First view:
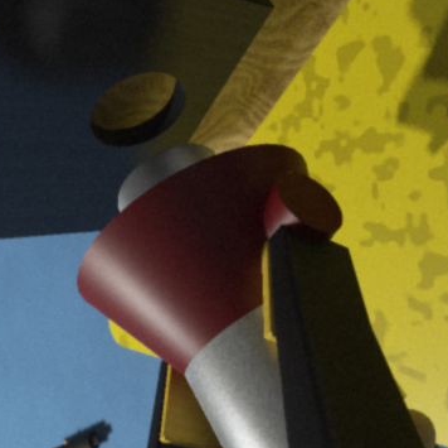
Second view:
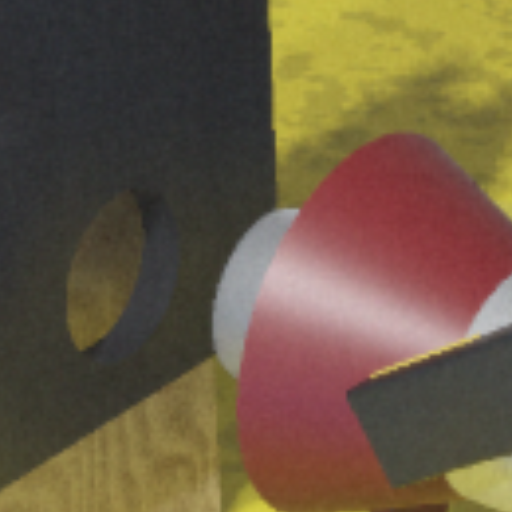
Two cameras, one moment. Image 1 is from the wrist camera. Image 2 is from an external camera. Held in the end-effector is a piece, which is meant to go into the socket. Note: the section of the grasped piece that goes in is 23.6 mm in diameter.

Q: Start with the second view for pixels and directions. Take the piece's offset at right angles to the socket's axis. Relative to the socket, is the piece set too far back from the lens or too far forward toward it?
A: Too far forward toward the lens, 1 mm.
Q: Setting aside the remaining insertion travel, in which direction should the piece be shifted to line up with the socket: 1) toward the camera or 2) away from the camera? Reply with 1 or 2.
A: 2
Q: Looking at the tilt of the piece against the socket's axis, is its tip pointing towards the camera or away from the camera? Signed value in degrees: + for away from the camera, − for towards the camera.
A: -3
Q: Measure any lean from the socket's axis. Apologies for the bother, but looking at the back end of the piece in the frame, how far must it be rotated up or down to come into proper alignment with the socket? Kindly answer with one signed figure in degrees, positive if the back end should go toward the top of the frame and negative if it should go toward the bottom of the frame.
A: +3°
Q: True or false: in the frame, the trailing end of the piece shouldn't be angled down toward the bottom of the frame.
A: True
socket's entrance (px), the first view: (139, 111)
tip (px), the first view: (167, 180)
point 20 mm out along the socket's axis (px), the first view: (173, 174)
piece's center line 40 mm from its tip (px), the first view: (265, 341)
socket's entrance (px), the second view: (123, 276)
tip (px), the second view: (264, 292)
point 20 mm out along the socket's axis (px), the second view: (245, 313)
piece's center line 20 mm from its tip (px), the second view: (391, 338)
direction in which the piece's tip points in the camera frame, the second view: [-0.85, -0.30, 0.43]
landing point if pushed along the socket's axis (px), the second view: (127, 251)
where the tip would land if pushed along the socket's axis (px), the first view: (129, 107)
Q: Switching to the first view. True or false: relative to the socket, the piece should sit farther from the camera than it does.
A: True
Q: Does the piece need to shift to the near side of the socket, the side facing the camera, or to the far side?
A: far
